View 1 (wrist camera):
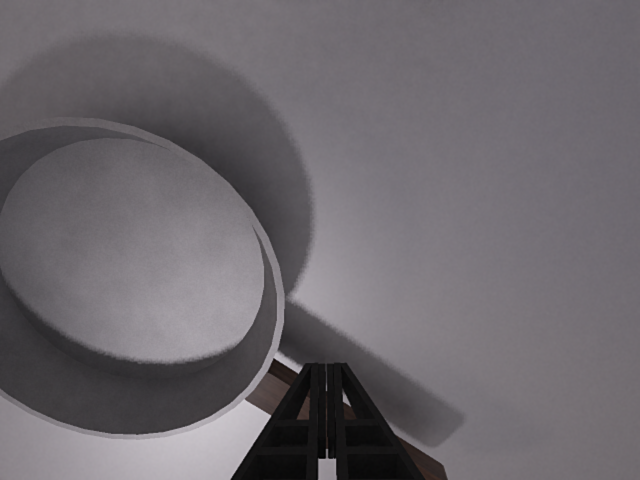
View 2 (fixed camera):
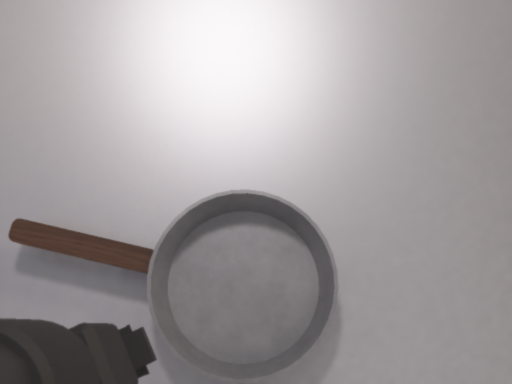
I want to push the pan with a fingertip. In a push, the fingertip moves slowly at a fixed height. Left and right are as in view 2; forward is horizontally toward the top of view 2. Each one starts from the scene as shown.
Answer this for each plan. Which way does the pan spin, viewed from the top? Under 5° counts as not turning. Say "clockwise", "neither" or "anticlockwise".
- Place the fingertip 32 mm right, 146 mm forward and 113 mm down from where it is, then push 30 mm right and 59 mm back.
neither
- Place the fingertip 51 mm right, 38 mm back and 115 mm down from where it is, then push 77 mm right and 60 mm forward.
anticlockwise
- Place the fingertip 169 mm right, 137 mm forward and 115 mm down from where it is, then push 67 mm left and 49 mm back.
neither
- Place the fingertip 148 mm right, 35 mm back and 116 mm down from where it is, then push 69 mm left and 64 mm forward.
clockwise
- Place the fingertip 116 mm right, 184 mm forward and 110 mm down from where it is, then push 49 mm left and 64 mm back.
anticlockwise
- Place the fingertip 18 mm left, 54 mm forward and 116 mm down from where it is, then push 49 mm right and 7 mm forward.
neither
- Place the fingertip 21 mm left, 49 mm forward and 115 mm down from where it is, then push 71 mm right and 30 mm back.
anticlockwise
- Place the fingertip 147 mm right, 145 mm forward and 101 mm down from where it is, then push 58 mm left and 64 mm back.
neither
